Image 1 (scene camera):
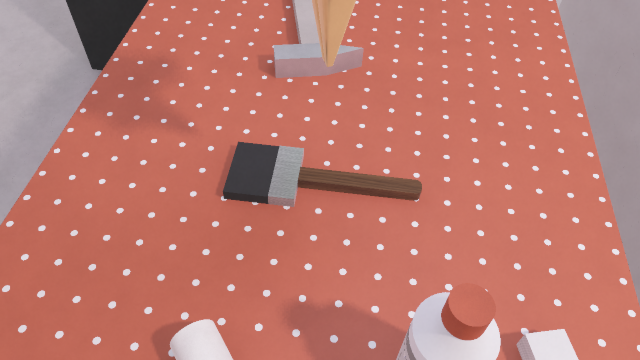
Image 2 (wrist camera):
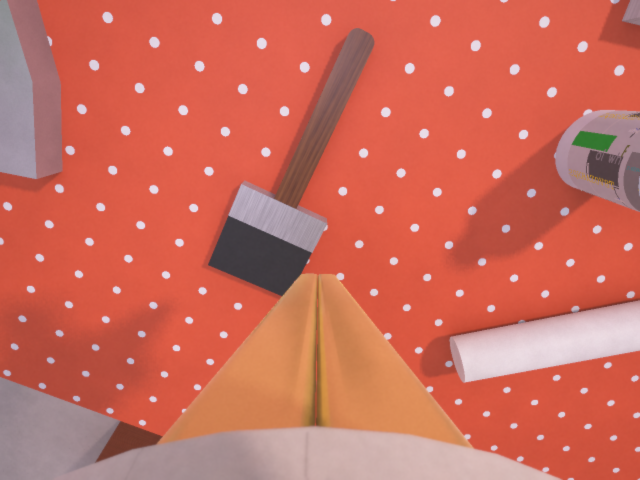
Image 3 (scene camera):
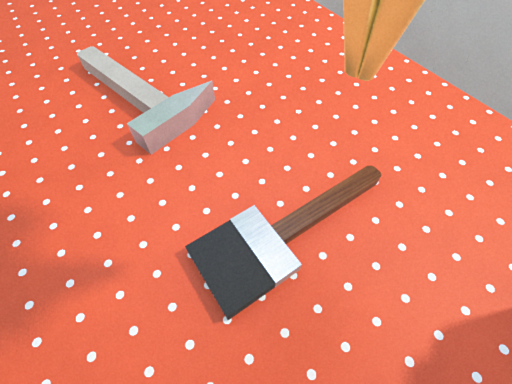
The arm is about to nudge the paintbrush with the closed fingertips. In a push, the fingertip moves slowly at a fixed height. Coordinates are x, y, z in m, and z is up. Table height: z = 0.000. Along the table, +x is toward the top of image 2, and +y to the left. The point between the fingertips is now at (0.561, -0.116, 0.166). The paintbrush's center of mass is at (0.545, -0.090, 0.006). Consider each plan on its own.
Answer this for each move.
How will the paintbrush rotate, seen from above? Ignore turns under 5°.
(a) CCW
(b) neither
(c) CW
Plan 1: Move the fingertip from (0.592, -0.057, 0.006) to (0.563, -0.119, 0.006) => c
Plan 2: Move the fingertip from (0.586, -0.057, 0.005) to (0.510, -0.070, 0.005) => a
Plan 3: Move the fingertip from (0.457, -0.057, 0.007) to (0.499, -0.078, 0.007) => b
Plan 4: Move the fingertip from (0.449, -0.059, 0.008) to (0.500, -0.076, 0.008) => b
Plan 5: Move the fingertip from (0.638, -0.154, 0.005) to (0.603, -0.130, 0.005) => b
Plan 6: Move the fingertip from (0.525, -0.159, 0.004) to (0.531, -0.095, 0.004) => c
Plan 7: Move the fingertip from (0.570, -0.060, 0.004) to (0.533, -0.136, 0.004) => c
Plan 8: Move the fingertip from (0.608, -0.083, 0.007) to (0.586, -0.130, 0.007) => c
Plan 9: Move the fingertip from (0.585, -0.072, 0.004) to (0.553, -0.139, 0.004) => c
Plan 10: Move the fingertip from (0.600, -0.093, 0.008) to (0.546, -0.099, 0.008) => c
